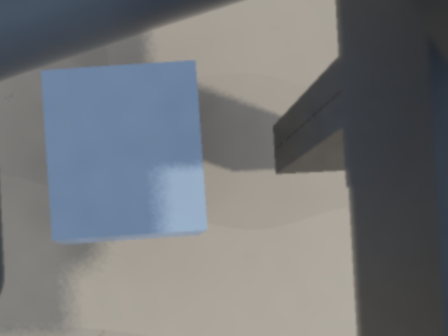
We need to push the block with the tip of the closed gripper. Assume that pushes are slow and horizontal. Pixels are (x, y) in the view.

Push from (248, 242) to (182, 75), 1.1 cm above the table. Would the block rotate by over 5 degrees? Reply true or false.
true
